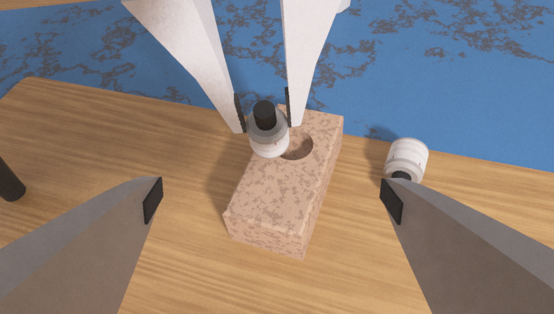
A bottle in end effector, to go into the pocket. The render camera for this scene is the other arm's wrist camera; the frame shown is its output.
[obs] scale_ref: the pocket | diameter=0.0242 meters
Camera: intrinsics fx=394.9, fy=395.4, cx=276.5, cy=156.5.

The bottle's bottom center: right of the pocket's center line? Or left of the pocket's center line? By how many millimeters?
left, 13.5 mm

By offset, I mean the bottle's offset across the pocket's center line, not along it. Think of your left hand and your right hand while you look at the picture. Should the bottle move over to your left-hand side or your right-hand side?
It should move over to the right-hand side.

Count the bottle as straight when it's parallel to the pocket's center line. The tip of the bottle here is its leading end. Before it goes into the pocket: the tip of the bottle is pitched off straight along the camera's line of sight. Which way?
Away from the lens
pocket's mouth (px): (293, 144)
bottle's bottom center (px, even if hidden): (270, 142)
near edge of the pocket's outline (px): (295, 160)
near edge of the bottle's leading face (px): (271, 156)
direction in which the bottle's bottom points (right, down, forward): [0.07, 0.44, 0.89]
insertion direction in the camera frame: [0.08, 0.62, 0.78]
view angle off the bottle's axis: 29 degrees
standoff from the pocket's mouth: 3.1 mm
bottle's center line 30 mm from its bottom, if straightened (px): (265, 106)
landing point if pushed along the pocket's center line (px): (270, 146)
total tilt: 13 degrees
